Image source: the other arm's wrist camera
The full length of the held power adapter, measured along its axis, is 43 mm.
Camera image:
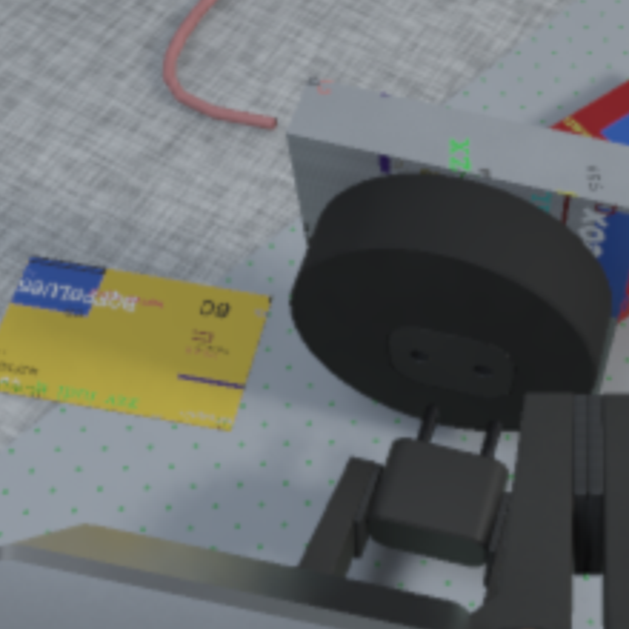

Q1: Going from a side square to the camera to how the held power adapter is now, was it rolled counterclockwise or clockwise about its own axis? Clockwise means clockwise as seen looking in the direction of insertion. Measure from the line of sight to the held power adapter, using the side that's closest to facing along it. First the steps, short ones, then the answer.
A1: Across its tip, its midline runs from (427, 406) to (502, 424)
Square to the camera, that would run from (427, 404) to (502, 426)
So it's rolled about 7° counterclockwise
Final answer: counterclockwise

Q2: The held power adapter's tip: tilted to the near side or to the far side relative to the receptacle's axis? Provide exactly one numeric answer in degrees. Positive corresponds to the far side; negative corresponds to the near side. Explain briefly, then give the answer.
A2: Tip at (464, 415)
30 mm back along its center line: (438, 503)
If it were straight, that would be at (439, 504)
The difference has a component of 0.7 px to the near side
At about 1.41 px/mm, that's 0.7 / 1.41 = 0.5 mm
Its rear end leans asin(0.5 / 30) = 1° that way, so its tip points to the far side
Final answer: 1

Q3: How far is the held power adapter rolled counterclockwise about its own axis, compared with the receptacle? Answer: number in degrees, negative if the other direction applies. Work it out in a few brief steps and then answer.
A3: Across its tip, its midline runs from (427, 406) to (502, 424)
Matched to the receptacle, that would run from (427, 406) to (502, 424)
So it's rolled about 0°
Final answer: 0

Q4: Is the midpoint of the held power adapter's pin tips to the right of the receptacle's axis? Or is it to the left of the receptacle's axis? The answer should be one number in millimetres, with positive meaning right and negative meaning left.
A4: 8.0

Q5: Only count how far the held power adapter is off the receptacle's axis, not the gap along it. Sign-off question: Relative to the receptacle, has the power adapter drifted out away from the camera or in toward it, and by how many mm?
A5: Out away from the camera, 11.8 mm

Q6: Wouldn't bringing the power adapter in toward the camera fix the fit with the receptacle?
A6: Yes
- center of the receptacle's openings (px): (451, 364)
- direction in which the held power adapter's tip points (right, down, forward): [0.23, -0.87, 0.44]
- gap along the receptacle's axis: 8.4 mm
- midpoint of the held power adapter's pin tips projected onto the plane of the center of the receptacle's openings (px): (471, 391)
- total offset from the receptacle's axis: 14.3 mm
